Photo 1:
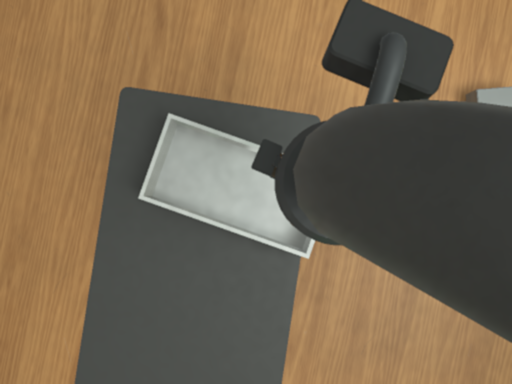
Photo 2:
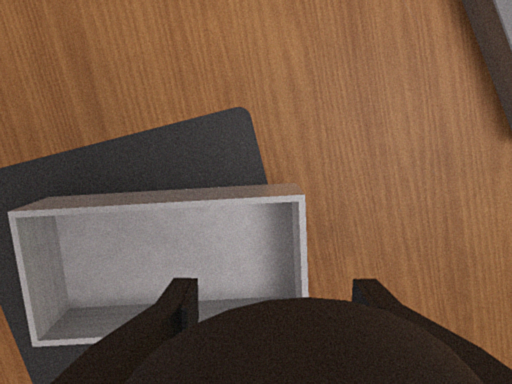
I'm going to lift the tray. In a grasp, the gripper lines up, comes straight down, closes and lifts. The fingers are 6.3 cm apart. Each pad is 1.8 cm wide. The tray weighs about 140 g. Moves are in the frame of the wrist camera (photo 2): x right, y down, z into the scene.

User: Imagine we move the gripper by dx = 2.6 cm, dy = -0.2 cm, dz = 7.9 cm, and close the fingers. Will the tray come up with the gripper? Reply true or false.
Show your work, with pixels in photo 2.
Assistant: Open fingertips: [259, 258] and [359, 259]
Their height above the table: 5.5 cm
Way in: clear.
Between the pads: nothing. They close 0.7 cm short of it.
Answer: false
